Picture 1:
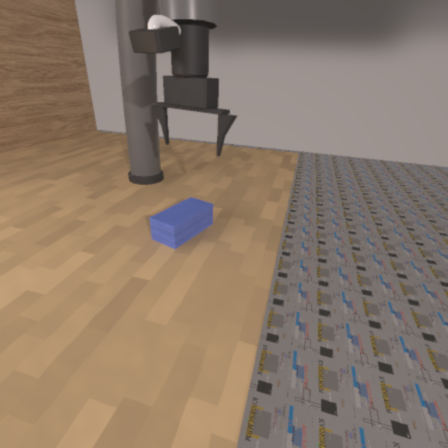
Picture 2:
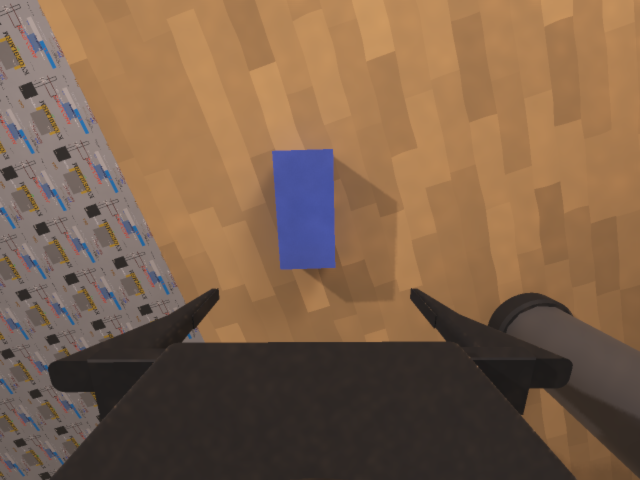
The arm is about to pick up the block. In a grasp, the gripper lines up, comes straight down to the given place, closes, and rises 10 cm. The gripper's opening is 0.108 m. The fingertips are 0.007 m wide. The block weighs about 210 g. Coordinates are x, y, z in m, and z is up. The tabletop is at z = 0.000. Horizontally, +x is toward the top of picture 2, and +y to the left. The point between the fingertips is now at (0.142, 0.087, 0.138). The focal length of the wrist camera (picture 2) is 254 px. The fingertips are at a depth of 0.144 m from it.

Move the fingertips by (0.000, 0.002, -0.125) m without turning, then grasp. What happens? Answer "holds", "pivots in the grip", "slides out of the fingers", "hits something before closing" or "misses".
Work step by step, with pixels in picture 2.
Open fingertips: (262, 241) and (365, 242)
Their height above the table: 0.013 m
Way in: clear.
The fingers overlap it by 0.029 m from their tips.
Width at the pads: 0.052 m
Once gripped, the pads press on it about 5° from head-on.
Weight: about 210 g
Center of mass: (306, 209), 0.035 m horizontally from the middle of where it's gripped
The pads can hold that.
Answer: holds

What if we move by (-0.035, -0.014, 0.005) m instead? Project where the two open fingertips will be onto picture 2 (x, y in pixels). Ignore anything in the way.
(245, 354) and (432, 353)

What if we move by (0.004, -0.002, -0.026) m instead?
(237, 270) and (400, 270)

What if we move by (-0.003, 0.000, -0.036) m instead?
(238, 274) and (391, 274)

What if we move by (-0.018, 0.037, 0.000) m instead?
(156, 322) and (344, 322)
